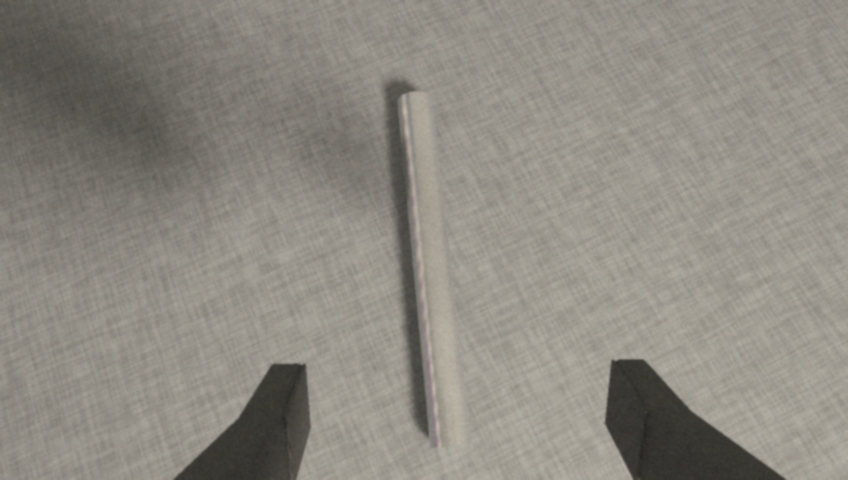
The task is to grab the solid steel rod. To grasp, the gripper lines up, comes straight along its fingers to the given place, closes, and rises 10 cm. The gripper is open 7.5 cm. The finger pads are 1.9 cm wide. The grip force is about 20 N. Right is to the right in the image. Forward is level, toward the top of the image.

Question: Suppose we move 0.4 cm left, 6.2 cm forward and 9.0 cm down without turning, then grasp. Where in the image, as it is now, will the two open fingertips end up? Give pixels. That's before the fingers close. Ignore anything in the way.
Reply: [345, 253] and [520, 251]

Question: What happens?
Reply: It's held firmly, and lifts cleanly.

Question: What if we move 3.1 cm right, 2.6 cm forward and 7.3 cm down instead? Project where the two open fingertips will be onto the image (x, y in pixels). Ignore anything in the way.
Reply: [427, 333] and [622, 331]

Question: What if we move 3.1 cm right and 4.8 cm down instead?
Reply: [429, 401] and [655, 398]

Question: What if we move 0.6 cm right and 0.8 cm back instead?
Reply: [329, 427] and [633, 423]

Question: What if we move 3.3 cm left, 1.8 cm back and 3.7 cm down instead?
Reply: [217, 461] and [466, 457]

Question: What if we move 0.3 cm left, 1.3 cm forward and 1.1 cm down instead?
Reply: [307, 348] and [579, 345]

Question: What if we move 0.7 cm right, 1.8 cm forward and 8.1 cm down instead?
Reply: [367, 355] and [558, 352]

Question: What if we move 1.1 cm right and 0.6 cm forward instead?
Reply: [354, 371] and [649, 367]

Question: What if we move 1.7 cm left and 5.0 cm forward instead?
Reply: [259, 207] and [531, 205]
